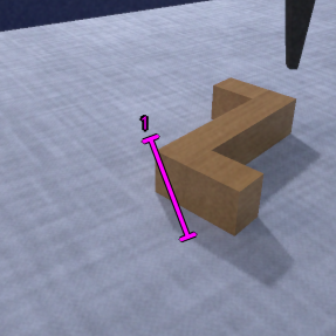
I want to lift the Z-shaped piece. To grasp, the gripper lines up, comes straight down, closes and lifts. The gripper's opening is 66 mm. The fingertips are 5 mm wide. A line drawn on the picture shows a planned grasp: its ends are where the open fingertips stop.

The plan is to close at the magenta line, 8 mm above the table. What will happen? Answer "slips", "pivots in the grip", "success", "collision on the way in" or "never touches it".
slips
